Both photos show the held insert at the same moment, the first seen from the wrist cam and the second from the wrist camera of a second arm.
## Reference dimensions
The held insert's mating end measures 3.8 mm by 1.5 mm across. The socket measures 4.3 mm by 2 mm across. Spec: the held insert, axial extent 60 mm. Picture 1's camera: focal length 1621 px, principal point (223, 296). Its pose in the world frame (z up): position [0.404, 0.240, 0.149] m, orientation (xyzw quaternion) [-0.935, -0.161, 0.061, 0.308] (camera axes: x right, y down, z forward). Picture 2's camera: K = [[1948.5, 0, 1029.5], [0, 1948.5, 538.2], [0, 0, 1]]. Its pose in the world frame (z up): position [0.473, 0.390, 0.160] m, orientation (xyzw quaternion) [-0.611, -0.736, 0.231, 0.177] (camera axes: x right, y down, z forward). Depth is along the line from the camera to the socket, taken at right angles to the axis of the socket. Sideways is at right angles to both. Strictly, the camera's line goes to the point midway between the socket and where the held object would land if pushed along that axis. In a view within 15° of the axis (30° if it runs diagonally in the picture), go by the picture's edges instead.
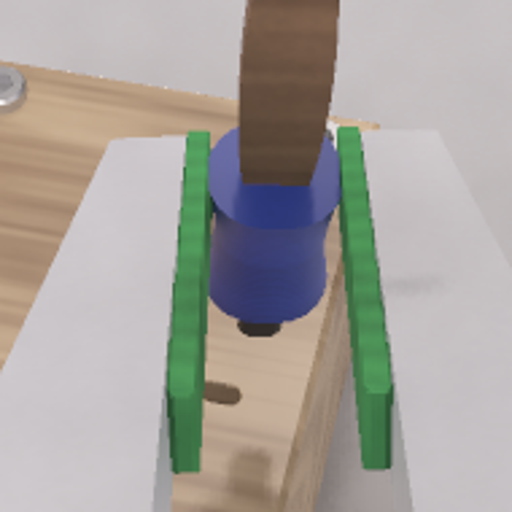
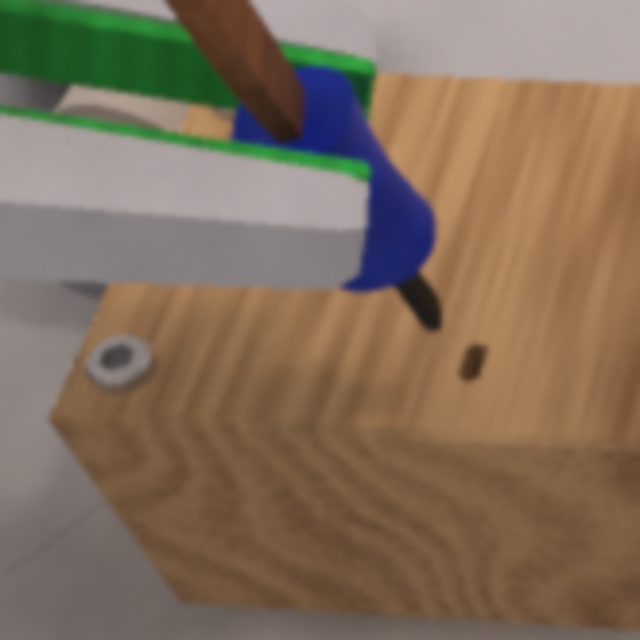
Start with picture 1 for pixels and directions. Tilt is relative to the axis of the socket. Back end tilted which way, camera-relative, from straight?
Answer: Toward the camera.
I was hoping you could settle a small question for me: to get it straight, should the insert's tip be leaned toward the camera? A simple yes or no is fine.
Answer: Yes
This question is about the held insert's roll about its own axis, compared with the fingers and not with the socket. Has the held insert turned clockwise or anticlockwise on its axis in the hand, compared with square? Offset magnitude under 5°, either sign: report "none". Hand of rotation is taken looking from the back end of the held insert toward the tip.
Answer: none
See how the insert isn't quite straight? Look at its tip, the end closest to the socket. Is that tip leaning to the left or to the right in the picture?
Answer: Left
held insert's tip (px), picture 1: (259, 330)
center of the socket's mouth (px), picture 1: (217, 392)
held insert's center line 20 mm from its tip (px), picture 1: (271, 211)
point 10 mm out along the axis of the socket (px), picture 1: (215, 329)
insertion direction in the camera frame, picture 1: [0.02, 0.60, 0.80]
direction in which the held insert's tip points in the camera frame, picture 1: [-0.03, 0.47, 0.88]
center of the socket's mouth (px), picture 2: (472, 361)
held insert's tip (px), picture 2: (435, 319)
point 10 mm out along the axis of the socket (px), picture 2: (442, 288)
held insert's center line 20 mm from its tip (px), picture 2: (325, 164)
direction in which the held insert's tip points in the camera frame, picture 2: [0.16, 0.49, 0.85]
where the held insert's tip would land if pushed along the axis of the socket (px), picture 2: (467, 394)
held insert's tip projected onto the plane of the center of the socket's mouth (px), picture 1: (258, 395)
